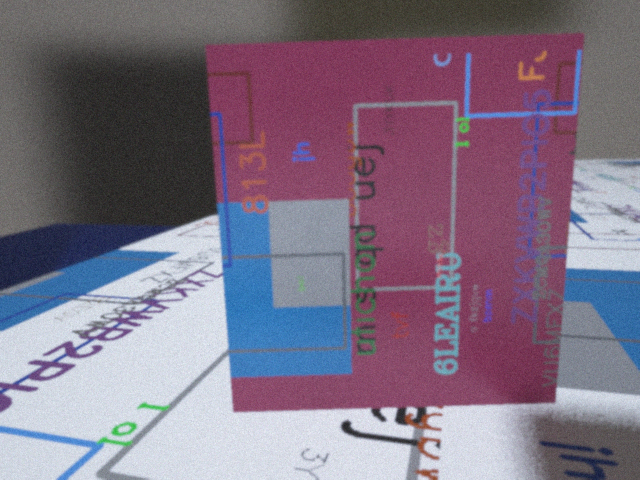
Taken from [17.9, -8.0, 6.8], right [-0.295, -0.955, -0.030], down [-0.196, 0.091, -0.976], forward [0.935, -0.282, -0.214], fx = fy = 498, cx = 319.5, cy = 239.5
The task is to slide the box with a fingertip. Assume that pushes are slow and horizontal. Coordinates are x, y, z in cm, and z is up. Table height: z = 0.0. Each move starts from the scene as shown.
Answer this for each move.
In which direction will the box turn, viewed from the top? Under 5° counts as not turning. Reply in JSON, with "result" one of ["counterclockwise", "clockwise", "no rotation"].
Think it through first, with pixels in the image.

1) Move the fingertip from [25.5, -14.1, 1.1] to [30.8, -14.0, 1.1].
Center of mass: [375, 211]
Path: [504, 415] to [389, 323]
Looking along the push, its line passes 0.1 cm left of the center of mass.
That leaves almost no lever to turn it.
Answer: {"result": "no rotation"}

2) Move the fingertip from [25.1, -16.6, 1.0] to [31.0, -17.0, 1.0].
Center of mass: [375, 211]
Path: [616, 404] to [472, 310]
Looking along the push, its line passes 3.0 cm right of the center of mass.
Pushing on the right turns it counterclockwise.
Answer: {"result": "counterclockwise"}

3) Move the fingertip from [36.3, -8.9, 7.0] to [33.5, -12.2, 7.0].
Center of mass: [375, 211]
Path: [187, 130] to [299, 126]
Looking along the push, its line passes 0.1 cm right of the center of mass.
That leaves almost no lever to turn it.
Answer: {"result": "no rotation"}
